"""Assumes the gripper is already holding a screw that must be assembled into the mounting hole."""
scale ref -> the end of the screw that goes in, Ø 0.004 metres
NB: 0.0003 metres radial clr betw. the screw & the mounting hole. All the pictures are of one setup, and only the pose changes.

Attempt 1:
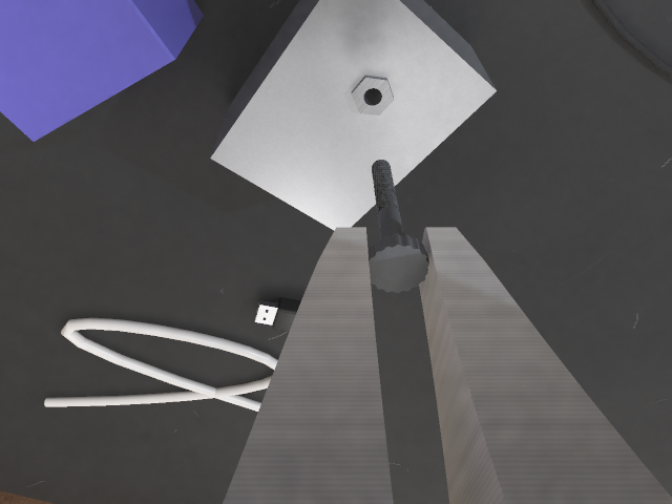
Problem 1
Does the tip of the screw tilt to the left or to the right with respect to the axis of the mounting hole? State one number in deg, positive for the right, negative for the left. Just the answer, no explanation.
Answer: -1
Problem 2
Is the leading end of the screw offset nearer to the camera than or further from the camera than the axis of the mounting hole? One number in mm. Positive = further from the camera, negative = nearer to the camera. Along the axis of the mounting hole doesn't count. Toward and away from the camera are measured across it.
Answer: +1.2

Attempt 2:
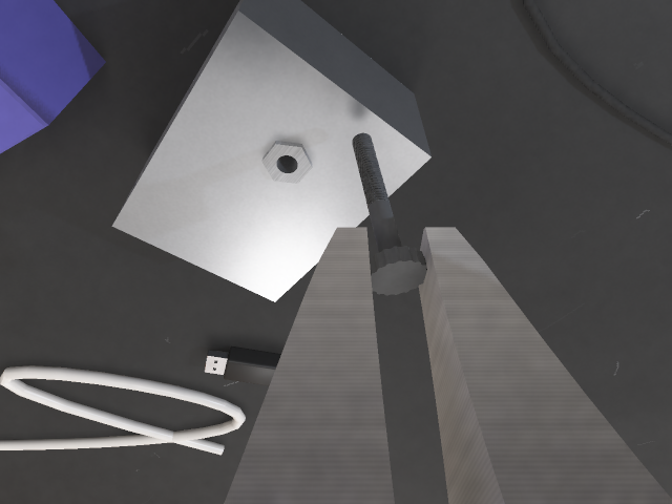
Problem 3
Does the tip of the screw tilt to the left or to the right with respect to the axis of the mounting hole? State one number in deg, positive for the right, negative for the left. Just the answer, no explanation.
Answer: -8
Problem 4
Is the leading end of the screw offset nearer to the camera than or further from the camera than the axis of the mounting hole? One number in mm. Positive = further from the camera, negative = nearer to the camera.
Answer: -9.5

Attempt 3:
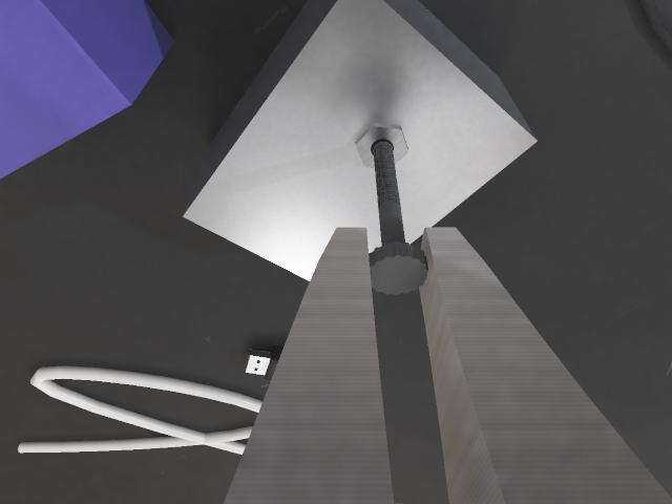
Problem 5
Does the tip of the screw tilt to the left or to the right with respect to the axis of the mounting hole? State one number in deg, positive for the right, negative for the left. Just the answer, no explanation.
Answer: +1
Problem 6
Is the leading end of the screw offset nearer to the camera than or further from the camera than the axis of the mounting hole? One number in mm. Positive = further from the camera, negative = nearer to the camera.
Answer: 0.0

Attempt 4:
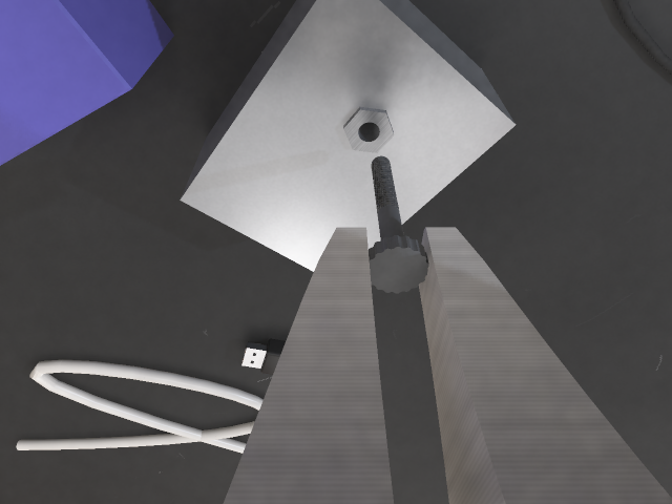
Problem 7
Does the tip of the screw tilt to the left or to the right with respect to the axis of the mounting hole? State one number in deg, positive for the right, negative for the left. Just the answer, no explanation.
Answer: -1
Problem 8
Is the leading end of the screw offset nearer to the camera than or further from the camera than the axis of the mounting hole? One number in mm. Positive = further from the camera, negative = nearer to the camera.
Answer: +3.8

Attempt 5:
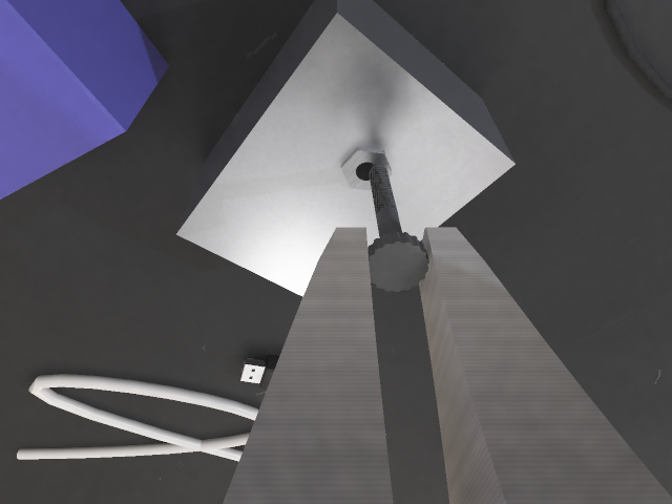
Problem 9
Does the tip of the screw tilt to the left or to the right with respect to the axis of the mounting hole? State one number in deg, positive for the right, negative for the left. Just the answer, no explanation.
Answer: -2
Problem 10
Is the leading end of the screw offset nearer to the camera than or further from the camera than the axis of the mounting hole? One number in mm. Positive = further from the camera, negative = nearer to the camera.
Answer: +0.5

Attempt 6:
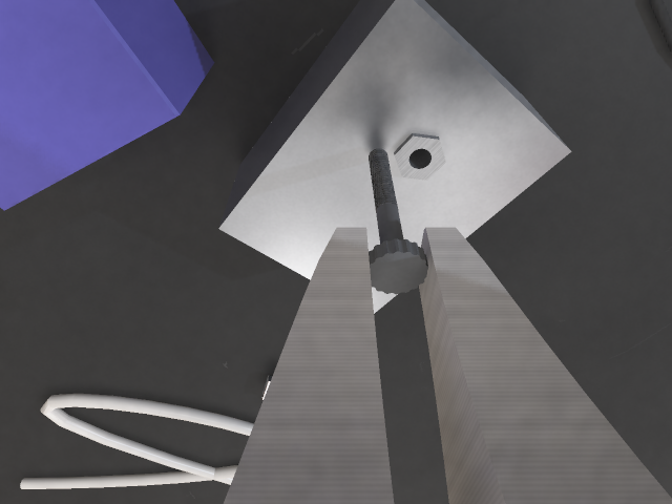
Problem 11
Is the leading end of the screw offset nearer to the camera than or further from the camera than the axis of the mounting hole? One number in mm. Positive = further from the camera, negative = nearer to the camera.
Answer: -3.5

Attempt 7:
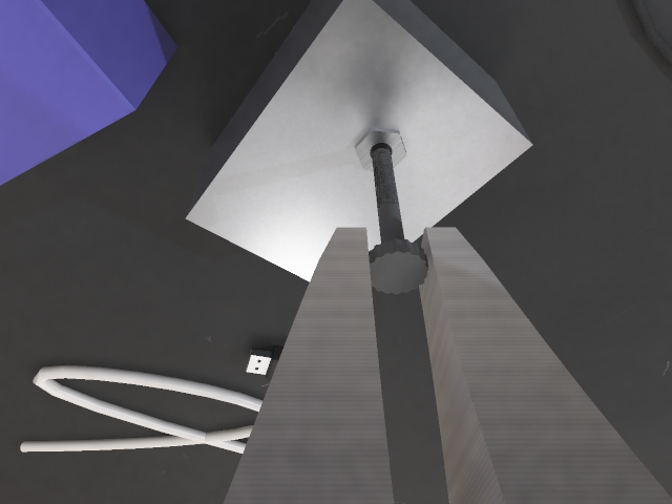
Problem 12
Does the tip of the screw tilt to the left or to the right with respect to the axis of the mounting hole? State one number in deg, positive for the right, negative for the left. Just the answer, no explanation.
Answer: 0
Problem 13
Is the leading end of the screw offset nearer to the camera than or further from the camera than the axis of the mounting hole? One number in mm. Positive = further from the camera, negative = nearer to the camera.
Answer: 0.0

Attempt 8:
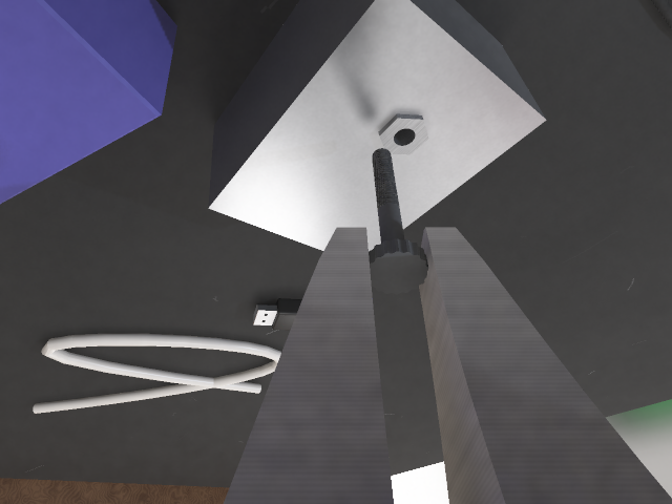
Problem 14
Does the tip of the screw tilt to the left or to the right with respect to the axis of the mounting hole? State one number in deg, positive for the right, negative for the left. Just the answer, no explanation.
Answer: +3
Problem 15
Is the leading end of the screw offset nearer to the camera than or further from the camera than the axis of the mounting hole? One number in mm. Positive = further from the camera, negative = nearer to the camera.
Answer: -1.8
